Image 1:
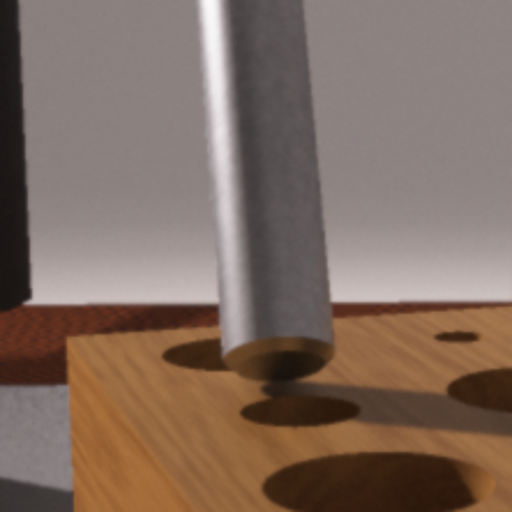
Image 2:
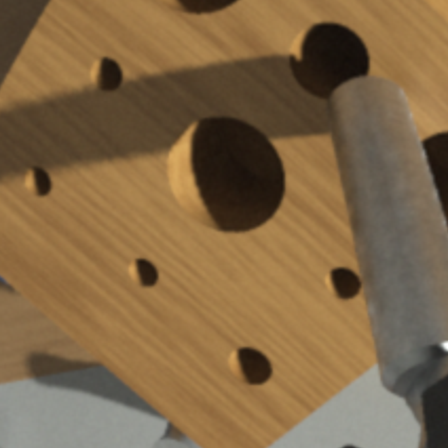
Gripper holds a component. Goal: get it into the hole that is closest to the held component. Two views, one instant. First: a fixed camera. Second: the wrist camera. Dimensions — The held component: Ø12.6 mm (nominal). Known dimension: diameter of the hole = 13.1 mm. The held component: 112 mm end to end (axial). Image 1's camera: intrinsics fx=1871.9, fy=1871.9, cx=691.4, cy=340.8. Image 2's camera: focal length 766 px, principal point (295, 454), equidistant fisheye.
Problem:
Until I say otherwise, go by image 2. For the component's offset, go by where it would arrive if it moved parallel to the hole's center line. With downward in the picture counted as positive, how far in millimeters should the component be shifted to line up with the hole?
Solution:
-5.6 mm
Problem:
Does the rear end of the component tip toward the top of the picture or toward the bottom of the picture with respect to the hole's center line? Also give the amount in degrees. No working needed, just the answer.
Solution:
Down, 25 deg
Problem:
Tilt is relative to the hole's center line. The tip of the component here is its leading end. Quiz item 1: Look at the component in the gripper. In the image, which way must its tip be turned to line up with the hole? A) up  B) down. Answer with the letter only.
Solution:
B
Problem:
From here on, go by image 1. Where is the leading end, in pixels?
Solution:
(280, 366)
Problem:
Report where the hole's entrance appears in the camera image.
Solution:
(300, 411)
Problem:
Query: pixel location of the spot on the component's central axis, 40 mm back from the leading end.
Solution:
(255, 55)
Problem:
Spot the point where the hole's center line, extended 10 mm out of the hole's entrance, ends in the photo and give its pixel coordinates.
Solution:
(299, 321)
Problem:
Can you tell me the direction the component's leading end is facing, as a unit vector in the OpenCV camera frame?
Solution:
[0.15, 0.93, -0.33]
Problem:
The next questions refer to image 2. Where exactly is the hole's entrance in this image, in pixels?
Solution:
(329, 61)
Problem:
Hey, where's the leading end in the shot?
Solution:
(364, 102)
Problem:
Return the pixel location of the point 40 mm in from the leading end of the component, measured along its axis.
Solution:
(418, 308)
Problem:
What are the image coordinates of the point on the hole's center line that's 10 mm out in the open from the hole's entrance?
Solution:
(311, 73)
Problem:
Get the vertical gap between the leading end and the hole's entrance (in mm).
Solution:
3.0 mm
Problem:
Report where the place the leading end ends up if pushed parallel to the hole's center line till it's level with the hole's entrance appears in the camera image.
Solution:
(369, 98)
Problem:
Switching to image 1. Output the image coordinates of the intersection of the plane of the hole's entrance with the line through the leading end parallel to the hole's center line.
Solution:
(281, 392)
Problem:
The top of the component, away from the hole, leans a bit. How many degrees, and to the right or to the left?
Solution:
4° to the left
